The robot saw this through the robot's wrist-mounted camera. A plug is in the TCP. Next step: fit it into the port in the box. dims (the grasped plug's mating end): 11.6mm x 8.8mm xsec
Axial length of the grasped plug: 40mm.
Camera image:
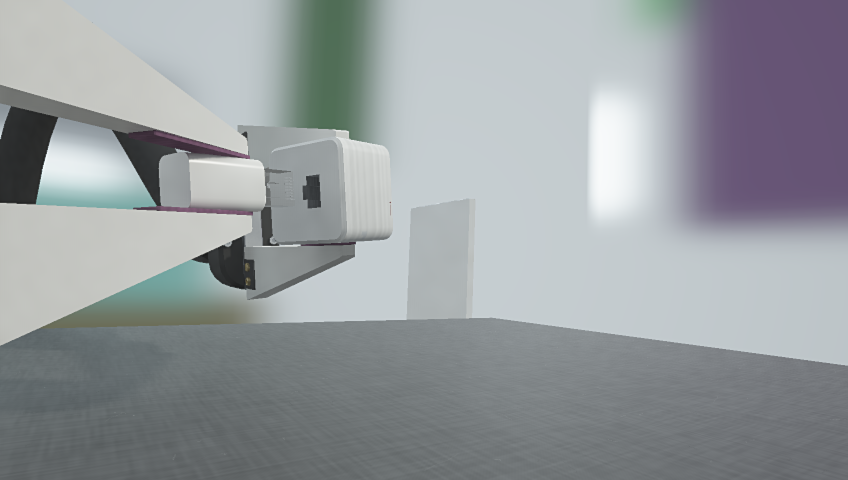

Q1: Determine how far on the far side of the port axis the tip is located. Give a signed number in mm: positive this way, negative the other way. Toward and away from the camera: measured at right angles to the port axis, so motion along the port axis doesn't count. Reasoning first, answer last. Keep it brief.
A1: Tip at [287, 189], port at [313, 191]
Gap along the axis ≈ 13.6 mm
Pushed straight in, it lands at [317, 191]
Its miss has a component of 3.5 px closer to the camera
Scale that way ≈ 1.94 px/mm
Offset = 3.5 / 1.94 = 1.8 mm
Answer: -1.8

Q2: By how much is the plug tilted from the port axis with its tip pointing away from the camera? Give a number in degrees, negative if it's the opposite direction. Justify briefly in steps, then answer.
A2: If it were straight, the plug would be seen about 50° from end-on
It's seen about 48° from end-on
Its back end leans 50 - 48 = 2° closer to the camera, so its tip points farther from the camera
Answer: +2

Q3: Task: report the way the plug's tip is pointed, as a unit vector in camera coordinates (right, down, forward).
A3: [0.53, -0.04, 0.84]
